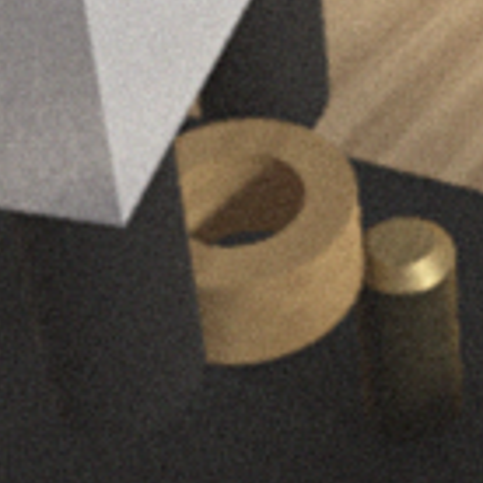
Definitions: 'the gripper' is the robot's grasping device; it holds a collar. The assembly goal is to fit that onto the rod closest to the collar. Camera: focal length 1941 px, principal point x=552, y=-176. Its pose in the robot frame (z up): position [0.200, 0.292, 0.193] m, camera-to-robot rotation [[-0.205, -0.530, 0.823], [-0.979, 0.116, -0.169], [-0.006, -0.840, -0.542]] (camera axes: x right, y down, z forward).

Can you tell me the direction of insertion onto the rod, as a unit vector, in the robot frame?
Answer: [0.00, 0.00, -1.00]
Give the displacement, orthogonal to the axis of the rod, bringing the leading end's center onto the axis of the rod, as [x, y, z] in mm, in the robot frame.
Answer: [1.4, -11.6, 0.0]
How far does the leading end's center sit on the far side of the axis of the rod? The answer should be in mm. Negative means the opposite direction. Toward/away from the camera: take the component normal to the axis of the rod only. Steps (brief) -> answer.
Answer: Leading end at x=247, y=277, rod at x=401, y=241
Gap along the axis ≈ 0.1 mm
Pushed straight on, it lands at x=248, y=278
Its miss has a component of 17.7 px towards the camera
Scale that way ≈ 9.72 px/mm
Offset = 17.7 / 9.72 = 1.8 mm
Answer: -1.8
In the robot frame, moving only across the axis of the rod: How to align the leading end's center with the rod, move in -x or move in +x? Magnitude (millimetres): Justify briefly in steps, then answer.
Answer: Move right ≈ 11.5 mm, along [-0.04, -1.00, 0.00]
Move away from the camera ≈ 1.8 mm, along [1.00, -0.04, 0.00]
x: 11.5 × -0.04 + 1.8 × 1.0 = 1.3 mm
Answer: 1.3 mm +x
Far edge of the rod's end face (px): x=398, y=218
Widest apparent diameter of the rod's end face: 67 px
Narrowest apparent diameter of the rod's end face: 48 px
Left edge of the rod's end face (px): x=368, y=245
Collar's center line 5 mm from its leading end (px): x=241, y=227
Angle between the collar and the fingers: 0°
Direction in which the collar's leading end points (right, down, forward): [0.01, 0.84, 0.54]
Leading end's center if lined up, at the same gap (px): x=401, y=240
